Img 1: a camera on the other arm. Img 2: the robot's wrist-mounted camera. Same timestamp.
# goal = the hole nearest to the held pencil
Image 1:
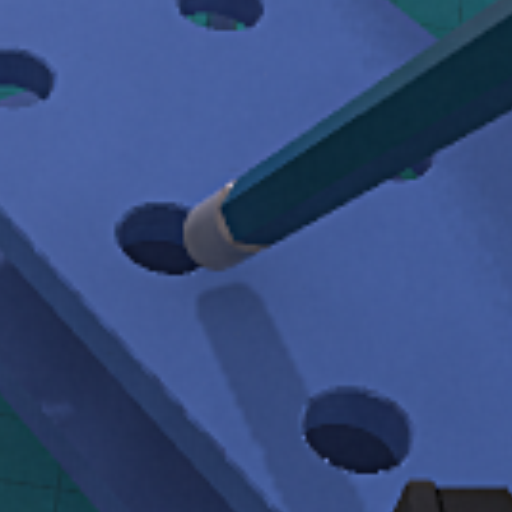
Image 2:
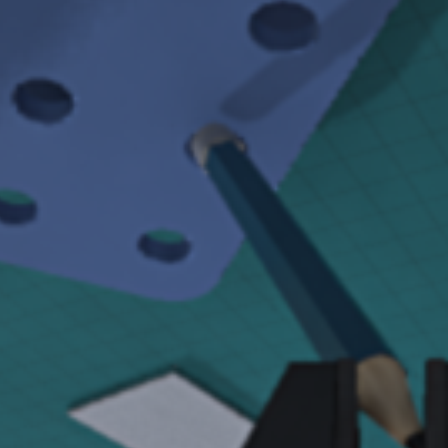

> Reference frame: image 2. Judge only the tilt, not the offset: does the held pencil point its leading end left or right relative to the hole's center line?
Left
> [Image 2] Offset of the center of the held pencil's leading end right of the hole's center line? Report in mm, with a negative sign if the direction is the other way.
-0.9
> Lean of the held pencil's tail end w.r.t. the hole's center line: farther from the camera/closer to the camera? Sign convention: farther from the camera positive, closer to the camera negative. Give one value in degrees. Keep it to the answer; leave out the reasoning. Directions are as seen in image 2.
-32
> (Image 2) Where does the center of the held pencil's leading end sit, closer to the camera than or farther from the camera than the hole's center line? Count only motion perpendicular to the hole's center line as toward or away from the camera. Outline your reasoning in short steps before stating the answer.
Image 2: leading end at [212, 142], hole at [216, 149]
Image 1: leading end at [213, 238], hole at [167, 237]
Let g be the gap along the axis, d the offset away from image 2's camera, and s the offset to the right in image 2
s ≈ -0.9 mm
In image 2 it looks -1.4 mm out along the axis: 0.75 g + 0.66 d = -1.4
In image 1 it looks 5.2 mm across the axis (right is positive): -0.85 d - 0.52 s = 5.2
Solving: g = 3.0 mm, d = -5.6 mm
So: Closer
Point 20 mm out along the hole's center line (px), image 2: [206, 231]
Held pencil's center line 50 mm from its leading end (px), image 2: [280, 242]
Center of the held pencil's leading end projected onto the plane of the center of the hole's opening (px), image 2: [214, 130]
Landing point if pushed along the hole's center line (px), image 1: [208, 257]
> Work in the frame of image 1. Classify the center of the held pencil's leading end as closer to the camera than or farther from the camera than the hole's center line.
Closer
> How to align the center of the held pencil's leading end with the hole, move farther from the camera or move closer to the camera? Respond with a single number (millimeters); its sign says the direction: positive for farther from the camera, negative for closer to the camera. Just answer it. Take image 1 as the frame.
2.0
